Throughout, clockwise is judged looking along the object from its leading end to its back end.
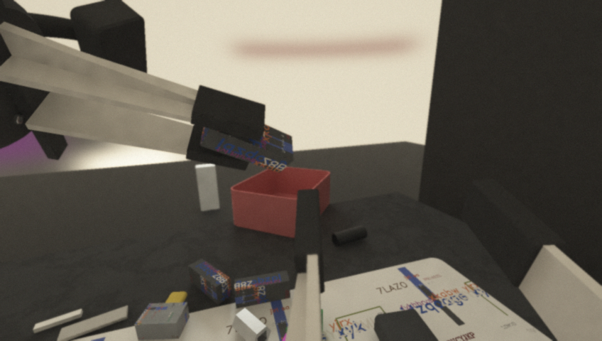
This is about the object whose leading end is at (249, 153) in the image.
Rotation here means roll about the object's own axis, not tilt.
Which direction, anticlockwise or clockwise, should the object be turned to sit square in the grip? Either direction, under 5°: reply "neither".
anticlockwise
